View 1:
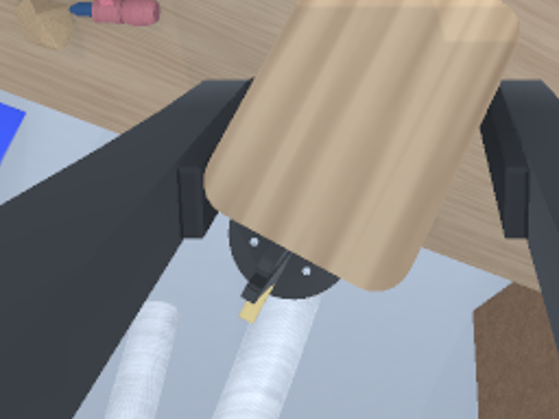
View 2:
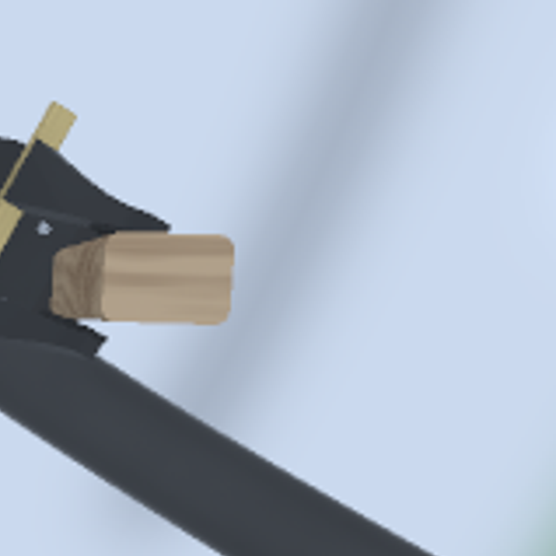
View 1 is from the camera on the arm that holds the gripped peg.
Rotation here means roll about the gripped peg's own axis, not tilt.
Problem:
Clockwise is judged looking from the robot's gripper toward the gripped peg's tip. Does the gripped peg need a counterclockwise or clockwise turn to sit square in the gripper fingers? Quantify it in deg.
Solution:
27 degrees counterclockwise
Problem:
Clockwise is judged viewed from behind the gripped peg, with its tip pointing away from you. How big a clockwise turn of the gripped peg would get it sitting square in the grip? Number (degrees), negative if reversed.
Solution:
-27
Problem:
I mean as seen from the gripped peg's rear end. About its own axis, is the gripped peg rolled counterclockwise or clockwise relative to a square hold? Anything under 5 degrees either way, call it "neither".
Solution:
Clockwise
